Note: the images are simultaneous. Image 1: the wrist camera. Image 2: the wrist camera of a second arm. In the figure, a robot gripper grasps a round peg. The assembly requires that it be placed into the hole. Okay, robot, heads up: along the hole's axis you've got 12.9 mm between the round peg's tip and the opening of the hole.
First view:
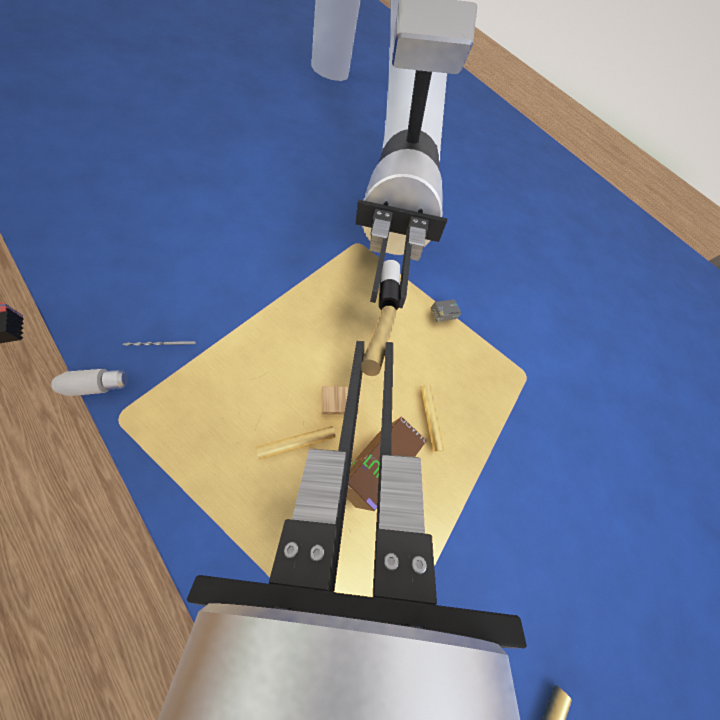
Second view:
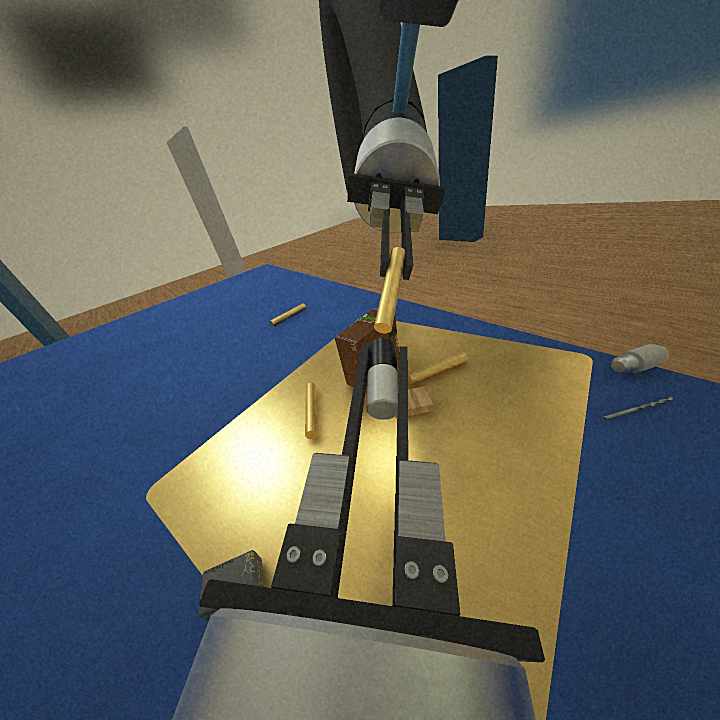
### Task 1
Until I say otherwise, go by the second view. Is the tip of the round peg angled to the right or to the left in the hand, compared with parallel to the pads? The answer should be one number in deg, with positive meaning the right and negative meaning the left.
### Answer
-7
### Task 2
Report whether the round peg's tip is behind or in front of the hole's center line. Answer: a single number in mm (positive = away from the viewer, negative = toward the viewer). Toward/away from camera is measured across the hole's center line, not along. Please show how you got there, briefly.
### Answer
The second view: tip at (382, 328), hole at (382, 348)
The first view: tip at (389, 312), hole at (388, 305)
Let g be the gap along the axis, d the offset away from the second view's camera, and s the offset to the right in the second view
s ≈ 0.6 mm
In the second view it looks 12.4 mm out along the axis: 0.66 g - 0.75 d = 12.4
In the first view it looks 5.3 mm out along the axis: 0.7 g + 0.7 d - 0.13 s = 5.3
Solving: g = 12.9 mm, d = -5.2 mm
Answer: -5.2
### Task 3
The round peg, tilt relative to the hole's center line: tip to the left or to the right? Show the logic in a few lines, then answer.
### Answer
Tip at (382, 328)
50 mm back along its center line: (395, 269)
If it were straight, that would be at (381, 287)
The difference has a component of 13.0 px to the right
At about 1.4 px/mm, that's 13.0 / 1.4 = 9.3 mm
Its rear end leans asin(9.3 / 50) = 11° that way, so its tip points to the left
Answer: left
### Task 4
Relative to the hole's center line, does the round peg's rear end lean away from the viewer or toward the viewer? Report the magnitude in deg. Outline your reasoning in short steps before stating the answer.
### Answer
Tip at (382, 328)
50 mm back along its center line: (395, 269)
If it were straight, that would be at (381, 287)
The difference has a component of 19.3 px toward the viewer
At about 1.28 px/mm, that's 19.3 / 1.28 = 15.1 mm
Its rear end leans asin(15.1 / 50) = 18° that way, so its tip points away from the viewer
Answer: toward, 18 degrees
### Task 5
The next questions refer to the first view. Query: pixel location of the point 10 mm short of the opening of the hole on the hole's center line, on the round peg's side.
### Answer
(388, 314)
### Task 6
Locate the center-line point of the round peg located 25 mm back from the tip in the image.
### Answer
(383, 330)
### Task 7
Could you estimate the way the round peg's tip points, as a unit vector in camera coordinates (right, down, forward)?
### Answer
[0.23, -0.57, 0.79]
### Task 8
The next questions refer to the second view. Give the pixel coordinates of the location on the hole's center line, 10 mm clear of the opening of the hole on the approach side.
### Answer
(381, 337)
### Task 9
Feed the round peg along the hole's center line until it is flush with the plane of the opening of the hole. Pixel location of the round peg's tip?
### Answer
(383, 341)
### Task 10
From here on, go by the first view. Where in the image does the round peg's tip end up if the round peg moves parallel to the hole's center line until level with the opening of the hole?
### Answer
(389, 300)
